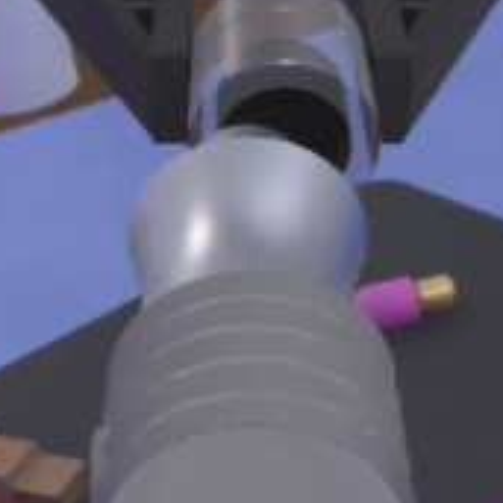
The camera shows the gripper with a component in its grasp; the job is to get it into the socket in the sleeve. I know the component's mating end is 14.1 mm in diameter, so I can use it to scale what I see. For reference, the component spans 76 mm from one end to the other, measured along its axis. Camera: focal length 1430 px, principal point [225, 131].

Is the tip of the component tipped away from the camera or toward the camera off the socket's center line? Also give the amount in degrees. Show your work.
If it were straight, the component would be seen about 31° from end-on
It's seen about 31° from end-on
Its rear end leans 31 - 31 = 0°
Final answer: 0 deg
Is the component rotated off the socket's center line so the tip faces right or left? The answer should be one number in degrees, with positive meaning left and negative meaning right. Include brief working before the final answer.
Tip at [245, 176]
50 mm back along its center line: [253, 491]
If it were straight, that would be at [253, 491]
The difference has a component of 0.0 px left
At about 12.15 px/mm, that's 0.0 / 12.15 = 0.0 mm
Its rear end leans asin(0.0 / 50) = 0° that way
Final answer: 0
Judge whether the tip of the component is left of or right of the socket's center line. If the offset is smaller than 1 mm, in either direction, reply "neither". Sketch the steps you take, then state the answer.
Tip at [245, 176], socket at [284, 147]
Gap along the axis ≈ 7.6 mm
Pushed straight in, it lands at [245, 143]
Its miss has a component of 38.7 px left
Scale that way ≈ 8.51 px/mm
Offset = 38.7 / 8.51 = 4.5 mm
Final answer: left
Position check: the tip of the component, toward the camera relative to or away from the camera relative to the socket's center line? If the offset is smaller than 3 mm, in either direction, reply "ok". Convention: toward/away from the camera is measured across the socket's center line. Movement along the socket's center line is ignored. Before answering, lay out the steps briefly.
Tip at [245, 176], socket at [284, 147]
Gap along the axis ≈ 7.6 mm
Pushed straight in, it lands at [245, 143]
Its miss has a component of 5.9 px toward the camera
Scale that way ≈ 7.38 px/mm
Offset = 5.9 / 7.38 = 0.8 mm
Final answer: ok
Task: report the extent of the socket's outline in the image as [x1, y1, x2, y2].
[216, 87, 351, 204]
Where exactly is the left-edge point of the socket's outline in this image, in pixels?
[216, 150]
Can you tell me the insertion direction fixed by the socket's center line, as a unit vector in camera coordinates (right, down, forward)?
[0.00, -0.49, 0.87]
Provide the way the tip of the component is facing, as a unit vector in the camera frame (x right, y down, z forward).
[0.00, -0.49, 0.87]
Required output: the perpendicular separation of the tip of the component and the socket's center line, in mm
4.6 mm
